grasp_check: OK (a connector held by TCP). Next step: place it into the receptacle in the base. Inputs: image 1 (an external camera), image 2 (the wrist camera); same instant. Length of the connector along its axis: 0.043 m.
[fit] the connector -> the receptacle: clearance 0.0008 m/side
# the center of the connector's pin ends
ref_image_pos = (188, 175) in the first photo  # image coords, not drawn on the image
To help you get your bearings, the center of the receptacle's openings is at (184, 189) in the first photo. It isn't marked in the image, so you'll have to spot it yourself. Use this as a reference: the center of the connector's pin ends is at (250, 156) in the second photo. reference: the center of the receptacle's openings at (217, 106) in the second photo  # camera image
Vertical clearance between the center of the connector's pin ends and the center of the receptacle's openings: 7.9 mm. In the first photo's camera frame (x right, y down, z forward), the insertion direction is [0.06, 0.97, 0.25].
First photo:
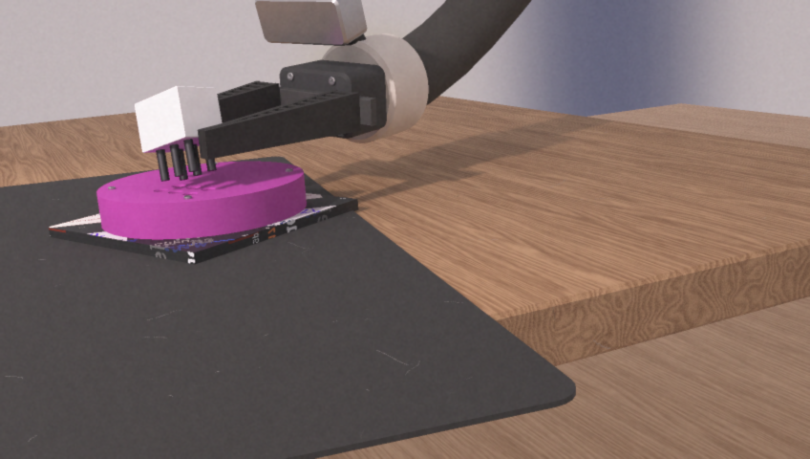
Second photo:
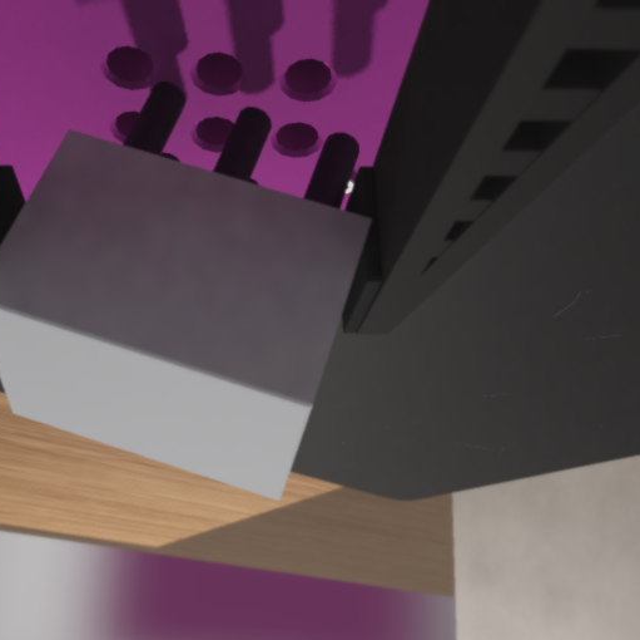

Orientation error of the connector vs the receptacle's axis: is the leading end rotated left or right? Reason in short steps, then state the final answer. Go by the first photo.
Leading end at (188, 175)
30 mm back along its center line: (179, 119)
If it were straight, that would be at (181, 118)
The difference has a component of 2.7 px left
At about 1.97 px/mm, that's 2.7 / 1.97 = 1.4 mm
Its rear end leans asin(1.4 / 30) = 3° that way, so its leading end points right
Final answer: Right

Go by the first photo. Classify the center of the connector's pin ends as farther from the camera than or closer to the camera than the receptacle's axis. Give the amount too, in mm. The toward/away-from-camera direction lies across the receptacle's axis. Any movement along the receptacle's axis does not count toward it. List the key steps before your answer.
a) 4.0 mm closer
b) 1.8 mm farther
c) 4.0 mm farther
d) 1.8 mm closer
The first photo: leading end at (188, 175), receptacle at (184, 189)
The second photo: leading end at (250, 156), receptacle at (217, 106)
Let g be the gap along the axis, d the offset away from the first photo's camera, and s the offset to the right in the first photo
s ≈ 3.0 mm
In the first photo it looks 7.1 mm out along the axis: 0.98 g + 0.19 d = 7.1
In the second photo it looks 5.0 mm across the axis (right is positive): -0.79 d + 0.61 s = 5.0
Solving: g = 8.0 mm, d = -4.0 mm
Final answer: a

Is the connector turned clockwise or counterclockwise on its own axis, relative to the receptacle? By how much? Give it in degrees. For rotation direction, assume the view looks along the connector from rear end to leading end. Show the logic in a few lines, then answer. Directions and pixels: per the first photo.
Across its leading end, its midline runs from (176, 176) to (200, 175)
Matched to the receptacle, that would run from (176, 176) to (200, 175)
So it's rolled about 0°
Final answer: 0 degrees

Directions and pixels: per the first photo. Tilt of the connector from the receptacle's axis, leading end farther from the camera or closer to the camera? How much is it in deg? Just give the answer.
Closer, 18 degrees

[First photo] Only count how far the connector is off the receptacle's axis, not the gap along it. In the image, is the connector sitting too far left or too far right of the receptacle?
Right

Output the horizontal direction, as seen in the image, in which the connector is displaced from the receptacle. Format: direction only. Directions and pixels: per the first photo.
right
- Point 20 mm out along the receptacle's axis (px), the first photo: (179, 152)
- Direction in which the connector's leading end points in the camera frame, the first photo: [0.18, 0.98, -0.04]
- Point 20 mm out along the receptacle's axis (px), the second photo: (209, 229)
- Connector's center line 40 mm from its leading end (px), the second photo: (149, 391)
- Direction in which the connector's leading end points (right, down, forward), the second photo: [0.31, -0.85, 0.43]
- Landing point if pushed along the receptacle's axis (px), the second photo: (252, 109)
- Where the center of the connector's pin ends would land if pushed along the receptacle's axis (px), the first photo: (190, 190)
